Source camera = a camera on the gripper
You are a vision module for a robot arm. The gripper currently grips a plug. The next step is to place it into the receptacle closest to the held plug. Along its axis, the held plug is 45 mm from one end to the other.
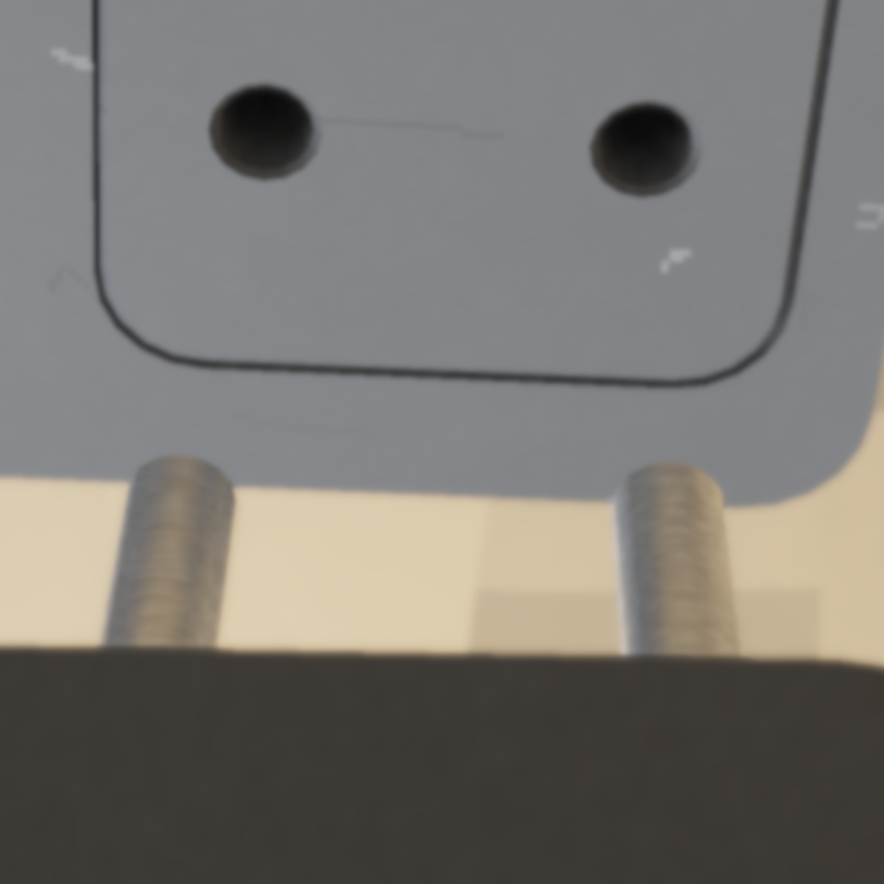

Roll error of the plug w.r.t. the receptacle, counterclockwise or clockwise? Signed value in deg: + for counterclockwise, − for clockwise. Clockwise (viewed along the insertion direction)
3
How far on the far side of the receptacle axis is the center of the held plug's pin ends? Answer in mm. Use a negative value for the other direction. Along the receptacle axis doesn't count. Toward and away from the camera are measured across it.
-1
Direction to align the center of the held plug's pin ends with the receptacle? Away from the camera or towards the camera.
away
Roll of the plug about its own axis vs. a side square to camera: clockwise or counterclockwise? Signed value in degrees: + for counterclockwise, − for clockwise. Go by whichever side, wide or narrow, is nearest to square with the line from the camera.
1
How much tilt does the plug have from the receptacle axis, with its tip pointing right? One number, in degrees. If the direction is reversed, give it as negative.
1
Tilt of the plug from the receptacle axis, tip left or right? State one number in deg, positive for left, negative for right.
-1
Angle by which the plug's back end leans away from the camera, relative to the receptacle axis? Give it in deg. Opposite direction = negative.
1
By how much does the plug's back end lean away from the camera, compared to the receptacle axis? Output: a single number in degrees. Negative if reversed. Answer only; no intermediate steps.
1
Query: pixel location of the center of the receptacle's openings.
[456, 140]
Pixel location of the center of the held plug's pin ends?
[424, 495]
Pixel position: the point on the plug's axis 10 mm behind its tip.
[419, 671]
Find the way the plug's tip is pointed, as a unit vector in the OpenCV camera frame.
[0.02, -0.50, 0.87]
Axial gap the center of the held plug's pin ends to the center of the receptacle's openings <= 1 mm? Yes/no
no
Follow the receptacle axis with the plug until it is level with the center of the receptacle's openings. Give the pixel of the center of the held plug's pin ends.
[419, 115]
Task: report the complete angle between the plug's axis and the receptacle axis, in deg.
2 degrees
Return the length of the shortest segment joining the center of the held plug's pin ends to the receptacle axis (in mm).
2 mm
